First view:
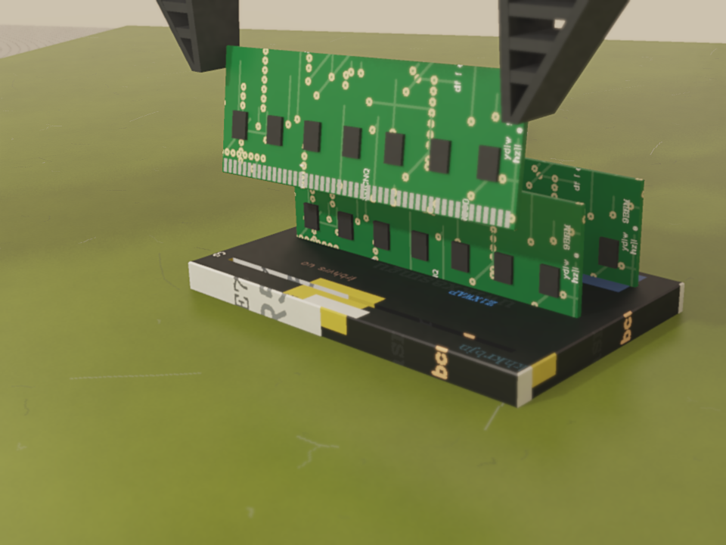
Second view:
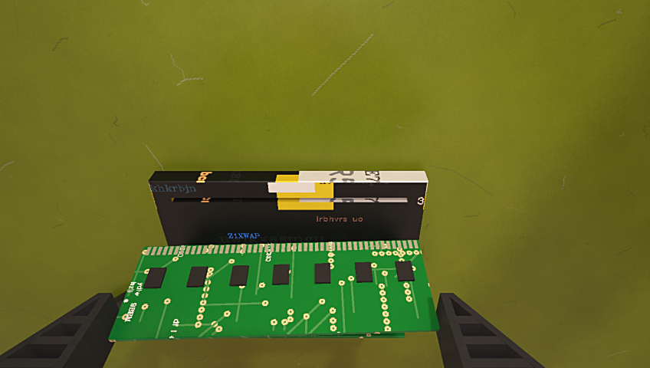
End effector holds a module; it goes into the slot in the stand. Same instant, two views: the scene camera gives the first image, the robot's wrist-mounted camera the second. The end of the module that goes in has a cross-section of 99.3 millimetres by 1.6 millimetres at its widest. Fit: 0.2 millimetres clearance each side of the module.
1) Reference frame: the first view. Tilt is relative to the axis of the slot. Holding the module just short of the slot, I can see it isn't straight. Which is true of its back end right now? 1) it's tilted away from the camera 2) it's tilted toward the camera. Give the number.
1

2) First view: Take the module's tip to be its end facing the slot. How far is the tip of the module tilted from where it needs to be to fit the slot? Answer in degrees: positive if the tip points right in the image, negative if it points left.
-5.2°
